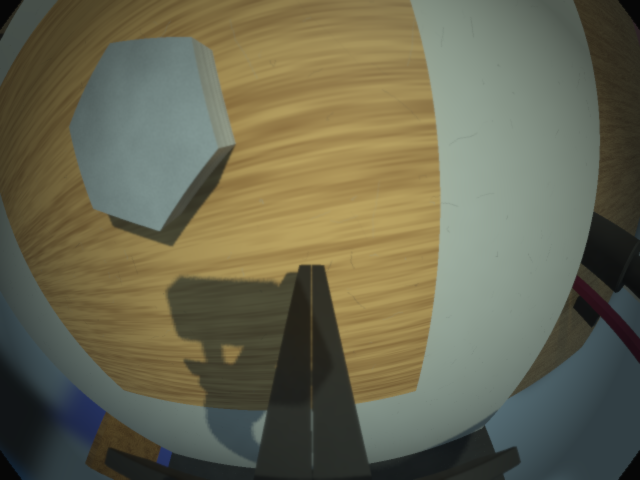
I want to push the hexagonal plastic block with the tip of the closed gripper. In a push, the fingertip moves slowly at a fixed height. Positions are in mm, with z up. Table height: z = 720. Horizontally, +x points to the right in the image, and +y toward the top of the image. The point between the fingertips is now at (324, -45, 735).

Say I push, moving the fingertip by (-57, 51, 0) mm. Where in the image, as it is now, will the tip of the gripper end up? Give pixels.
(166, 157)

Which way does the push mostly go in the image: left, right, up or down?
left

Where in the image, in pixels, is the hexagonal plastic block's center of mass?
(139, 130)

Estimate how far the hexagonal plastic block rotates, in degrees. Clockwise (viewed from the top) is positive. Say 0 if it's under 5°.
0

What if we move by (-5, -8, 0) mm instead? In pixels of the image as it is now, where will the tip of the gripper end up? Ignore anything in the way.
(300, 286)

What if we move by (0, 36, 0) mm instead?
(310, 185)
